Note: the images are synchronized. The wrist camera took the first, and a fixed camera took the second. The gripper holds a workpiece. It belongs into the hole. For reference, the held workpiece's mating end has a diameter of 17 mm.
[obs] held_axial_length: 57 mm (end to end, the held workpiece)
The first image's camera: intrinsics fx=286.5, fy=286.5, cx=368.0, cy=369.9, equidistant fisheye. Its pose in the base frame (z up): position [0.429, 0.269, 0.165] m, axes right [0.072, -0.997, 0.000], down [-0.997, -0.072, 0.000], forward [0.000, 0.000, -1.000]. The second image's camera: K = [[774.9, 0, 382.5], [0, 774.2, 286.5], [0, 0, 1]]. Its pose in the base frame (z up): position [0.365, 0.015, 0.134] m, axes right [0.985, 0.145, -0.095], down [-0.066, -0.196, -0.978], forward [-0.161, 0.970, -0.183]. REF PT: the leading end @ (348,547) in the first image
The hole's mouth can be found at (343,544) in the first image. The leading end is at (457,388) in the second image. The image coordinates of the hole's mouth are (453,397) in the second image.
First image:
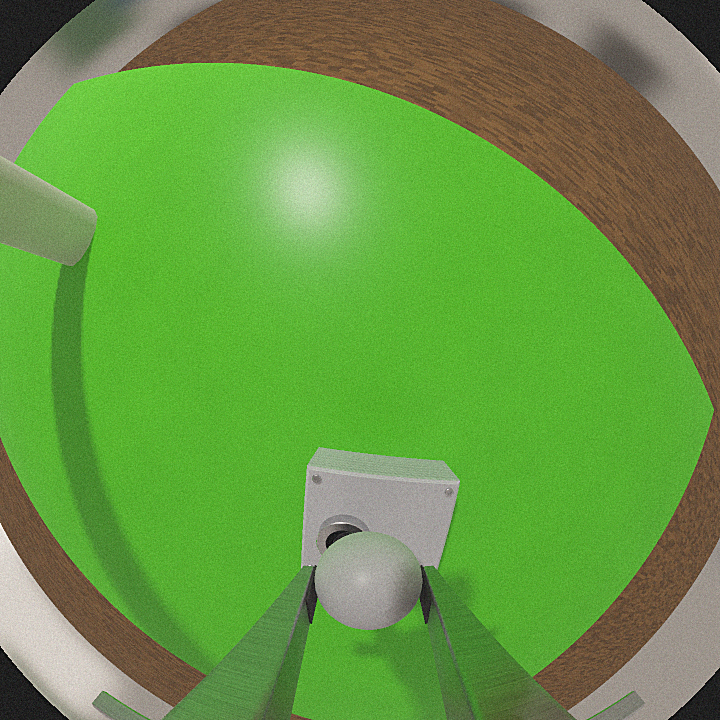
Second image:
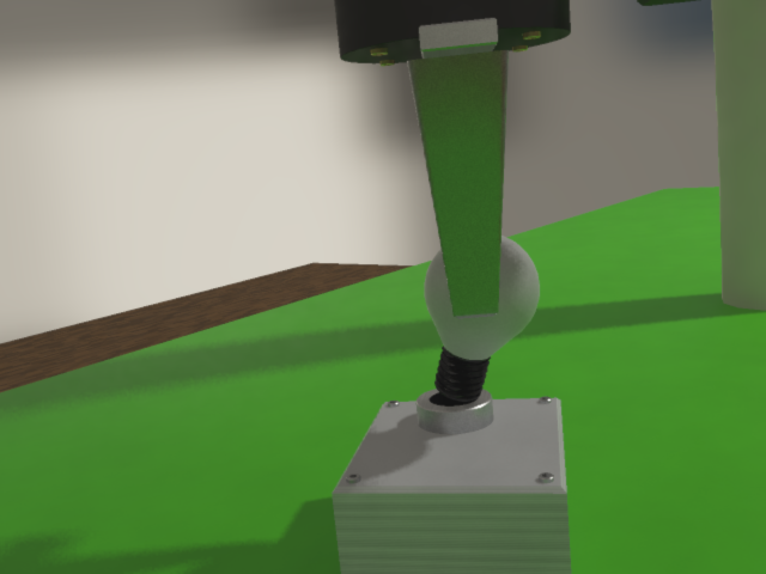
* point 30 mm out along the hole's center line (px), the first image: (337,584)
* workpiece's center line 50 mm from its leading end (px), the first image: (377,594)
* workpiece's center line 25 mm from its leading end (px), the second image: (472,326)
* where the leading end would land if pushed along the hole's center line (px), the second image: (458,400)
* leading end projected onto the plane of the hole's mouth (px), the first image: (349,542)
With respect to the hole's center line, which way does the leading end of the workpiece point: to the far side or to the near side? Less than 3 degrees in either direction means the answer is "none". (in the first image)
far side
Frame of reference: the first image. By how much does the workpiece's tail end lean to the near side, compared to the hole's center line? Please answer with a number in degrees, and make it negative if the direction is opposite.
+17
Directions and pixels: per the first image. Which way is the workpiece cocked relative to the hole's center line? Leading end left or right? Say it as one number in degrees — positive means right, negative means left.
-12
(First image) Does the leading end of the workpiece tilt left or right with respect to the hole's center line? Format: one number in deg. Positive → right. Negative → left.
-12
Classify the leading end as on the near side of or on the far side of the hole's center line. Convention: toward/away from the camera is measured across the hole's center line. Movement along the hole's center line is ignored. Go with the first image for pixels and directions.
near side
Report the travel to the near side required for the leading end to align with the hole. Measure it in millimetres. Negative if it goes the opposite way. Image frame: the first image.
-2.0
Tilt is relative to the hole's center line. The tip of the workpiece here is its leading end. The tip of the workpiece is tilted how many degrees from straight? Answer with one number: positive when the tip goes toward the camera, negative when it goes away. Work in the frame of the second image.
-15°
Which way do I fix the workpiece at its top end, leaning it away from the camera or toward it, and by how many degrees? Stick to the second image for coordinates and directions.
Away from the camera, 15°
